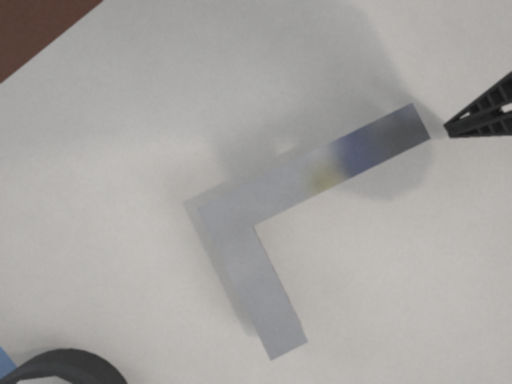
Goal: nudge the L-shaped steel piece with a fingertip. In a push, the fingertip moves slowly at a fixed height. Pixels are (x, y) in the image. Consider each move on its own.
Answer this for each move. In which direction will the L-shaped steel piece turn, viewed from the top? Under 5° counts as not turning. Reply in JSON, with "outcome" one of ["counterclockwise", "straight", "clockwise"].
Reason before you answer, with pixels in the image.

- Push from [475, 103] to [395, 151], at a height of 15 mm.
Center of mass: [293, 213]
The line of the push goes through the center of mass.
That leaves almost no lever to turn it.
Answer: {"outcome": "straight"}

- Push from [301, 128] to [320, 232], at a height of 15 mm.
Center of mass: [293, 213]
Looking along the push, its line passes 14 mm left of the center of mass.
Pushing on the left turns it clockwise.
Answer: {"outcome": "clockwise"}
